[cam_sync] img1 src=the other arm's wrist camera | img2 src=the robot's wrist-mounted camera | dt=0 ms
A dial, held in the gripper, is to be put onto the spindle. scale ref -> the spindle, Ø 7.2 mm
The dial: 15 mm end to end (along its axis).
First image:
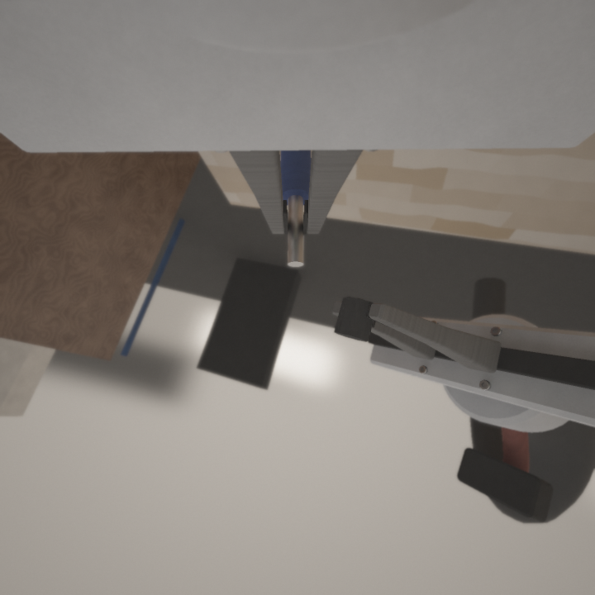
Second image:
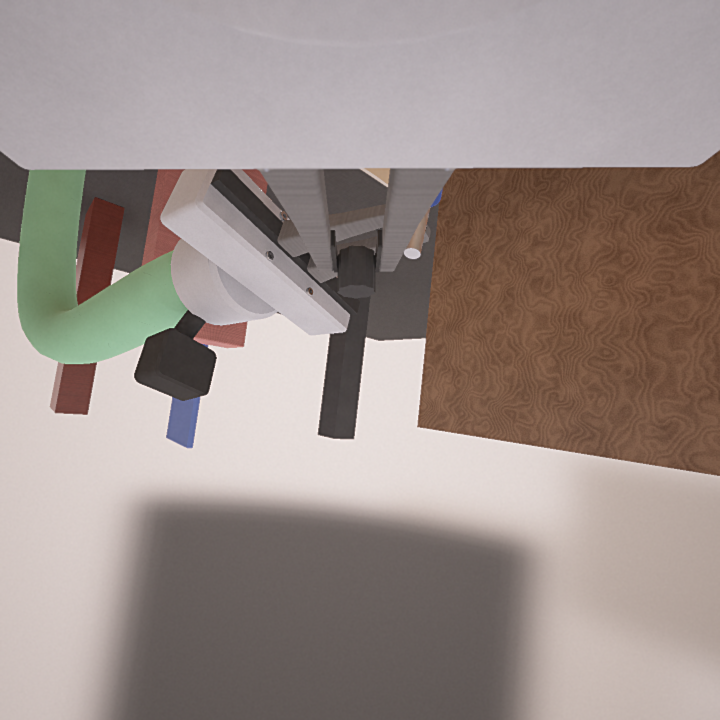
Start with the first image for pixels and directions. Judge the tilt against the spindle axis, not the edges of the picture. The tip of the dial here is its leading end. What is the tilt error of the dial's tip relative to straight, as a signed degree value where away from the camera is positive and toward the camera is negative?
-3°

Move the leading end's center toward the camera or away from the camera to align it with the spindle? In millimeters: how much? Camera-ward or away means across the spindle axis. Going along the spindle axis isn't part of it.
Away, 4.5 mm

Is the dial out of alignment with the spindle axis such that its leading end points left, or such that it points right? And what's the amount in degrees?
Right, 17 deg

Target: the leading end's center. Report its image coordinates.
[360, 301]

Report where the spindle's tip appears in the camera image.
[295, 264]

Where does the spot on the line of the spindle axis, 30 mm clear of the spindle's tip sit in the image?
[295, 330]

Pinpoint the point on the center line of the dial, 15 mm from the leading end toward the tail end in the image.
[350, 336]

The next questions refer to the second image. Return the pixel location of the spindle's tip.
[412, 253]

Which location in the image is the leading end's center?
[356, 253]

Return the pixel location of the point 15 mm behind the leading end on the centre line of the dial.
[356, 291]

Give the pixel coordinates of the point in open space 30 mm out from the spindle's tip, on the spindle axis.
[399, 312]

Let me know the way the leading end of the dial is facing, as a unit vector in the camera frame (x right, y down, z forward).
[0.01, -0.99, 0.17]

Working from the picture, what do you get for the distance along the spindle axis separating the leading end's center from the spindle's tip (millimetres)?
19.1 mm

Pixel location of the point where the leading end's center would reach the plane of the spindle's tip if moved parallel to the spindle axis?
[367, 215]

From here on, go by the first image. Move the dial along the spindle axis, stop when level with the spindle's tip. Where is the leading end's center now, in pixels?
[358, 258]
